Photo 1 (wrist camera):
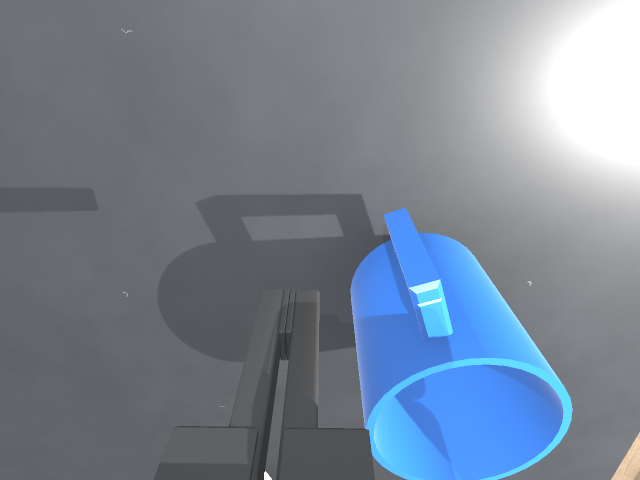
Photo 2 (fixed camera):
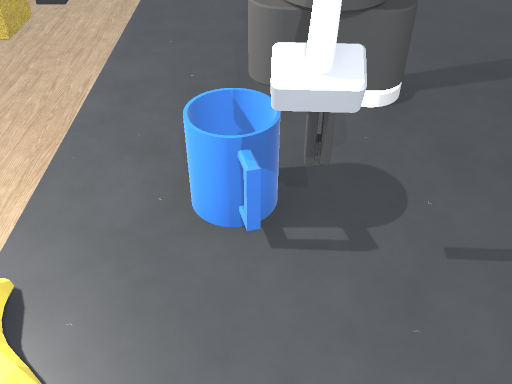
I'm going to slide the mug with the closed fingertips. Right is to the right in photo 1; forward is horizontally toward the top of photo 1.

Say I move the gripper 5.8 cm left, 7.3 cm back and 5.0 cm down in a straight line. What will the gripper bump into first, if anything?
Nothing
